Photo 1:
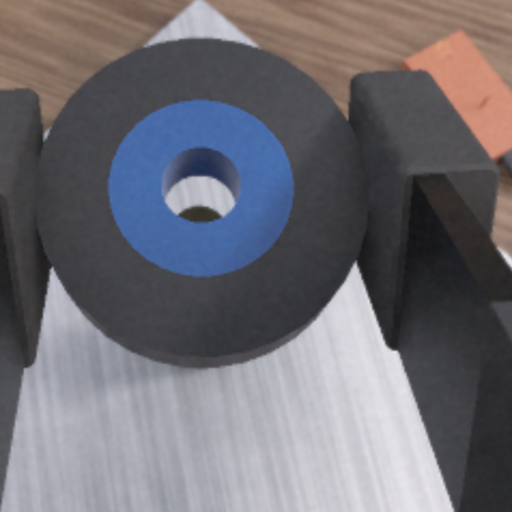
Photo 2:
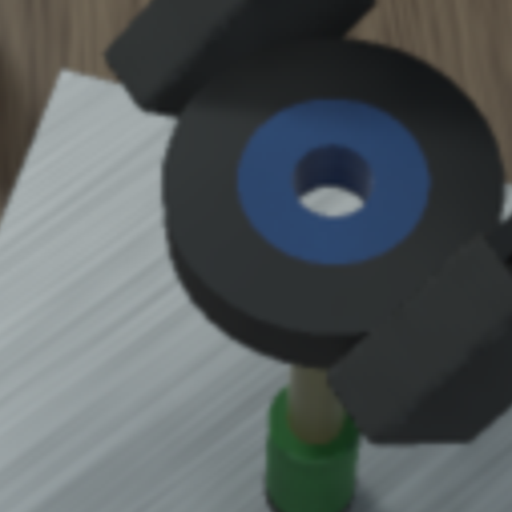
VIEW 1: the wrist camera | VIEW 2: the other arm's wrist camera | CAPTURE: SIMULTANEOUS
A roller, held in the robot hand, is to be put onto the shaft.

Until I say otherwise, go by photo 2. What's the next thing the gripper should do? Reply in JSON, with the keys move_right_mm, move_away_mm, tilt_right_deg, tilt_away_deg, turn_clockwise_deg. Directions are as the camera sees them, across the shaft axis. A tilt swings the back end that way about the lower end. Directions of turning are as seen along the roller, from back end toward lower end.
{"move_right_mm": 0.1, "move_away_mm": -0.1, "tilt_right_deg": 0, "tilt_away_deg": -1, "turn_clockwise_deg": 0}

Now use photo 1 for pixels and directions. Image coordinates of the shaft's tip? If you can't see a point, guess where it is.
(199,234)

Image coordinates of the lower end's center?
(199,210)

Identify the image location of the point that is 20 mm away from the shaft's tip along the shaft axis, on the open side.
(197,185)

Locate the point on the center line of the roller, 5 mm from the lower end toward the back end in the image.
(200,197)

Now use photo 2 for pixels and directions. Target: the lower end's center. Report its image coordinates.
(330,222)

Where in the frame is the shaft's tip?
(327,262)

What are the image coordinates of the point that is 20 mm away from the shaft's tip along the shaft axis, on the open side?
(334,183)

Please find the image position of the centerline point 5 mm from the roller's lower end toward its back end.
(331,201)

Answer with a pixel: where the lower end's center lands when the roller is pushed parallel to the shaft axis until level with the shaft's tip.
(327,262)

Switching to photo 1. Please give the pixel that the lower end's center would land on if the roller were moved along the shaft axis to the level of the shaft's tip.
(200,233)
